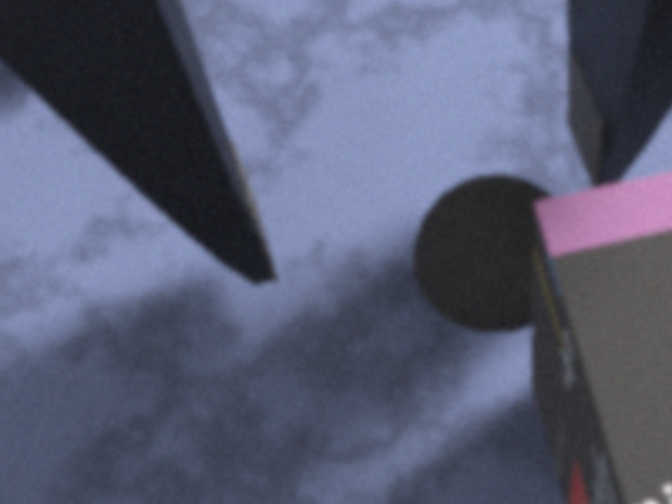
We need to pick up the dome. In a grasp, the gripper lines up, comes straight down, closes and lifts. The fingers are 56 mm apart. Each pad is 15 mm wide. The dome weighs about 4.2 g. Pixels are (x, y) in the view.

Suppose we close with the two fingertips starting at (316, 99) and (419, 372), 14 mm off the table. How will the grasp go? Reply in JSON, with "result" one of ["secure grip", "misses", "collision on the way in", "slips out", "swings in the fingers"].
{"result": "misses"}
